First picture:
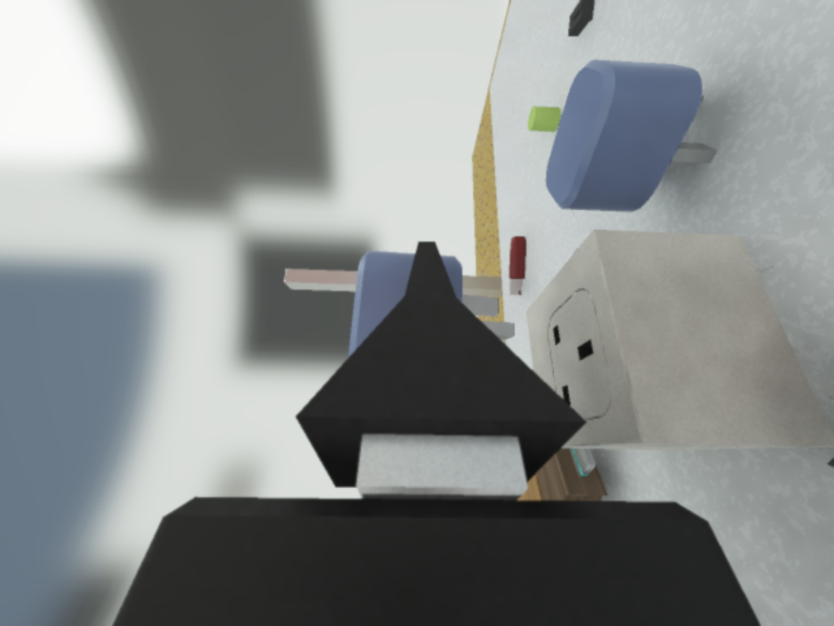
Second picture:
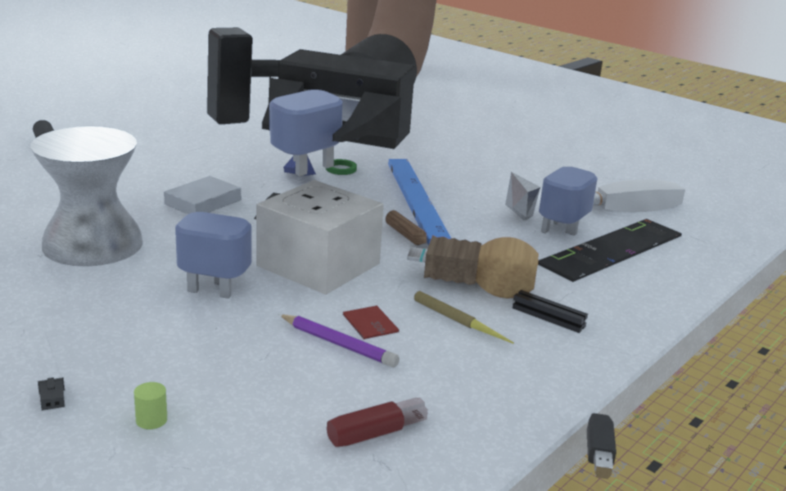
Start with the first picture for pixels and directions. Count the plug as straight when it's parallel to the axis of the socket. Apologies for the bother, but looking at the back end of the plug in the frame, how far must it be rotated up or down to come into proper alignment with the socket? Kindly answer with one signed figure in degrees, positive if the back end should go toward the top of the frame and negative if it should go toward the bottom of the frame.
-2°
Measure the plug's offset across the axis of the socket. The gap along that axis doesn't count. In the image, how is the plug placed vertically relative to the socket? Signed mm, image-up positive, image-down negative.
+6.5 mm
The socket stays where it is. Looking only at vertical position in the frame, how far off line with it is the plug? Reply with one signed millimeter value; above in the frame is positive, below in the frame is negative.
+6.5 mm
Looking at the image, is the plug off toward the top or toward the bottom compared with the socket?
It's off toward the top of the image.
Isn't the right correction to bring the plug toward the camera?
No
